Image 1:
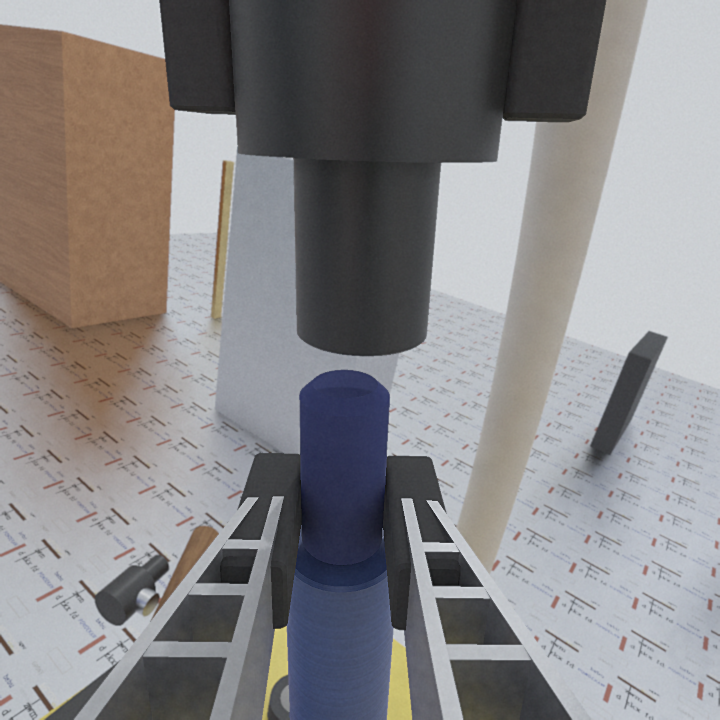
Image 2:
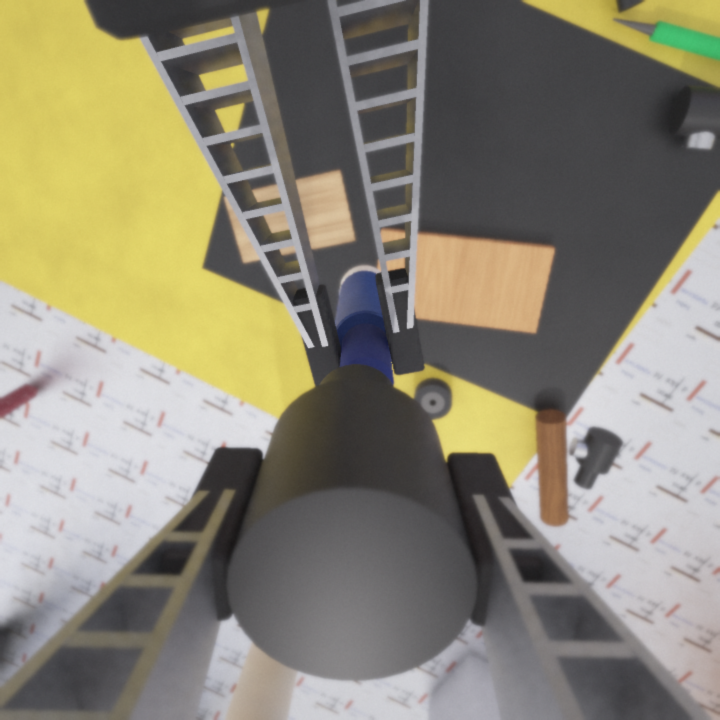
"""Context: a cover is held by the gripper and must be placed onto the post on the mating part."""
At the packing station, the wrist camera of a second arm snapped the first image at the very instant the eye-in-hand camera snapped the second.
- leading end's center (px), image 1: [361, 332]
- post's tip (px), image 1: [345, 382]
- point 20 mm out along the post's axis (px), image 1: [347, 252]
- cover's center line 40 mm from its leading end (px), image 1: [372, 10]
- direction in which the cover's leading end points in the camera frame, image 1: [-0.03, 0.92, 0.39]
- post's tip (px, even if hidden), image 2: [366, 386]
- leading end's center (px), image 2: [356, 401]
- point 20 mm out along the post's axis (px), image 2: [367, 425]
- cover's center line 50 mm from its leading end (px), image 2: [352, 554]
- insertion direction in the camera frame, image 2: [0.00, -0.37, 0.93]
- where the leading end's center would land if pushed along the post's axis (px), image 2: [356, 386]
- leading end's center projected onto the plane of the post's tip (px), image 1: [360, 384]
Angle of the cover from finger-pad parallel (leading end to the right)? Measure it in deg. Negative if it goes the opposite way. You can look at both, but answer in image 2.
0
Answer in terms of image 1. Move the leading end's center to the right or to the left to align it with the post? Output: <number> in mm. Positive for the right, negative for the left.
-2.3
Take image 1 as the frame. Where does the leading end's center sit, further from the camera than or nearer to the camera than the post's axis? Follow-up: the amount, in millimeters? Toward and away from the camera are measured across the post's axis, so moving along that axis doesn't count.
nearer, 0.5 mm
